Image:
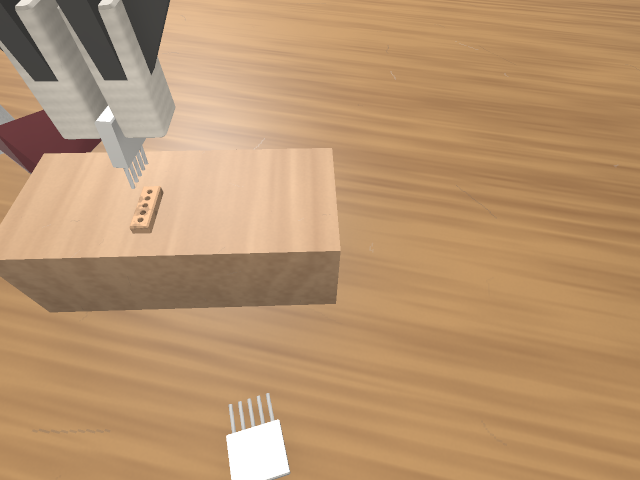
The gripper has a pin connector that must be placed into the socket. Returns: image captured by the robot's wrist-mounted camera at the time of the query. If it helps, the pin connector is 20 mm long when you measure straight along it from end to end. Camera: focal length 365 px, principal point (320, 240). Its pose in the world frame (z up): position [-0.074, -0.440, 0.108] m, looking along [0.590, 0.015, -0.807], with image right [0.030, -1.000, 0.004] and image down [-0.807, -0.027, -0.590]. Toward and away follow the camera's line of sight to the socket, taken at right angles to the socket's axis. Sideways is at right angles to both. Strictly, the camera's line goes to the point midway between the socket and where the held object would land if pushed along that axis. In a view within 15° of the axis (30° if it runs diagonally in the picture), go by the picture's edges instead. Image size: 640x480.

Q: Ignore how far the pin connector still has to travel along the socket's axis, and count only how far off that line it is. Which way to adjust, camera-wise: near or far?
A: Near.
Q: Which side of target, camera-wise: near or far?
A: Far.
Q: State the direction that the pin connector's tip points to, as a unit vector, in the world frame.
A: [-0.09, 0.07, -0.99]
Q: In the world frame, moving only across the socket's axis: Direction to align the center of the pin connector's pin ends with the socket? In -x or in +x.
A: -x
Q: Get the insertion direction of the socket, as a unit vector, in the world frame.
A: [0.00, 0.00, -1.00]
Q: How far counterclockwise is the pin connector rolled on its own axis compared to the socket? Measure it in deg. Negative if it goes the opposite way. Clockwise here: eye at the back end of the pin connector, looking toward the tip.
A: -3
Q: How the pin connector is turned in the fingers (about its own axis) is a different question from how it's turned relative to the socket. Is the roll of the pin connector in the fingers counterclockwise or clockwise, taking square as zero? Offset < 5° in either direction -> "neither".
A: neither
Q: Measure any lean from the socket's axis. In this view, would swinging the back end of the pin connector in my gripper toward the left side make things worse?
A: No
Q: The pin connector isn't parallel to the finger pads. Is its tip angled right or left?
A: left
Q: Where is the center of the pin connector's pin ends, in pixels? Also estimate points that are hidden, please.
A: (140, 175)
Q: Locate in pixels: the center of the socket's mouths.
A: (145, 205)
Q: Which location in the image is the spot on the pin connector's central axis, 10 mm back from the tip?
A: (128, 143)
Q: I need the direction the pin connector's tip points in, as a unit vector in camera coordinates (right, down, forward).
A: [-0.08, 0.66, 0.75]
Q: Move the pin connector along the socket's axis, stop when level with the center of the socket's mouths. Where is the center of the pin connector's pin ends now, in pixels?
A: (148, 190)
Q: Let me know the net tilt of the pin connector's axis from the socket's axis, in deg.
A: 7°
